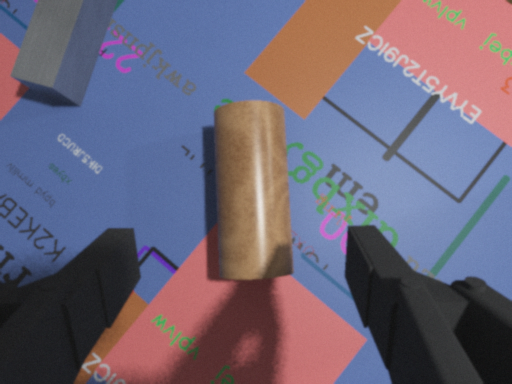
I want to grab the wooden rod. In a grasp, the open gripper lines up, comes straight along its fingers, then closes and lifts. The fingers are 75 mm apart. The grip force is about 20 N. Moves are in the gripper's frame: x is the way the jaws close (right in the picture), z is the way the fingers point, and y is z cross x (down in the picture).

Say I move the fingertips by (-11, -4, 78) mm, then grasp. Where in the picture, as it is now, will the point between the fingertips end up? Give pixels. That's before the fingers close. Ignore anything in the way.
(230, 179)

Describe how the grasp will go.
It's held firmly, and lifts cleanly.

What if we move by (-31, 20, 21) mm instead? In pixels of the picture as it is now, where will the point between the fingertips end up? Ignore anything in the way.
(173, 271)
